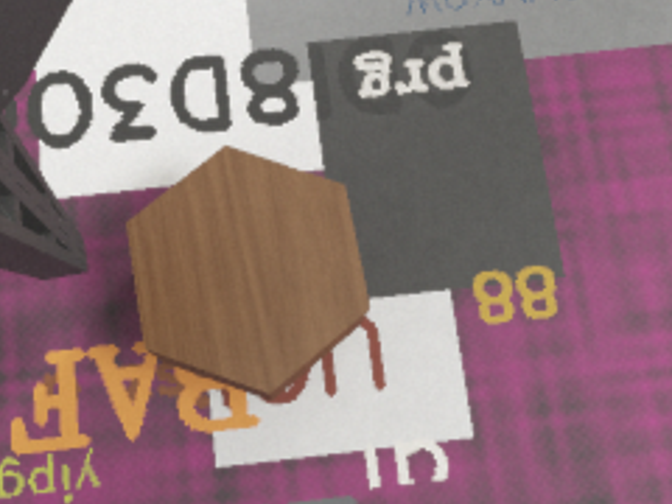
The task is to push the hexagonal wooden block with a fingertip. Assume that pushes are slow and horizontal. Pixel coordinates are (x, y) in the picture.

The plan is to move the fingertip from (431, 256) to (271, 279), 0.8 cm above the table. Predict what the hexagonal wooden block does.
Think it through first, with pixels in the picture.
In the picture, it goes mostly left.
The center of mass is at (249, 277). Projected to the push's height, it's at (250, 282).
The push's line passes through the center of mass.
Pushing left, through the center of mass, slides it with almost no turn.
Answer: It slides along with almost no turn.
